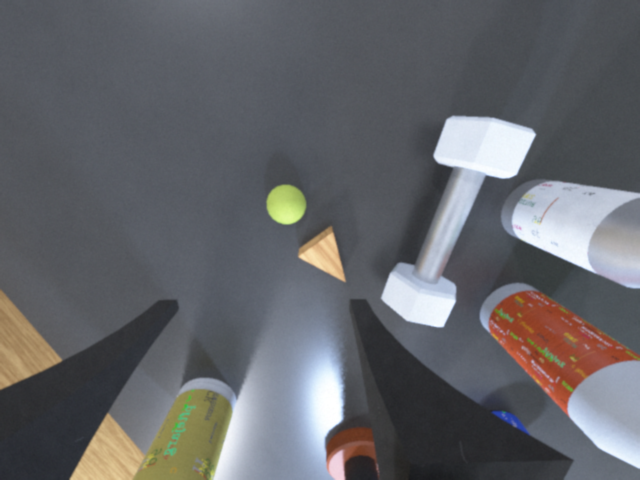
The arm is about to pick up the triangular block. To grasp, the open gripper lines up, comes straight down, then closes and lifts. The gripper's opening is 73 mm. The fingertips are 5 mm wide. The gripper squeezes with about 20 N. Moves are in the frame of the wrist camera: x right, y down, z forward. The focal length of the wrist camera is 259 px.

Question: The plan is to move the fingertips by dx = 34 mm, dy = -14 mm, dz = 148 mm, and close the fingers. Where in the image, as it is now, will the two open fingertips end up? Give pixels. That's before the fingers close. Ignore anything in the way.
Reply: [293, 253] and [366, 253]

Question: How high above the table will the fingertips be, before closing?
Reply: 2 mm

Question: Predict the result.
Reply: It's held firmly, and lifts cleanly.

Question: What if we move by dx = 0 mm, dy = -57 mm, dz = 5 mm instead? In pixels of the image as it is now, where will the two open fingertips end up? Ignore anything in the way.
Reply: [184, 173] and [348, 175]

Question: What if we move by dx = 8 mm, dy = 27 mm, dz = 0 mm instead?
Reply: [197, 368] and [368, 366]

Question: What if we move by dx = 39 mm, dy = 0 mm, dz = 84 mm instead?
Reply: [291, 276] and [388, 276]

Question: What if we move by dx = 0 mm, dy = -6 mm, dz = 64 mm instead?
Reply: [230, 271] and [338, 271]

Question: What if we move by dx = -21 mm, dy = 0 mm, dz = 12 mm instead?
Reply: [146, 297] and [302, 297]

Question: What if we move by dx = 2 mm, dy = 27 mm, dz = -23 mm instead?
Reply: [146, 401] and [363, 397]

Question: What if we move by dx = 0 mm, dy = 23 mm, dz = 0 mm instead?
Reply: [178, 359] and [349, 357]

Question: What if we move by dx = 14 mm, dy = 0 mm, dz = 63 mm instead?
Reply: [250, 281] and [359, 281]
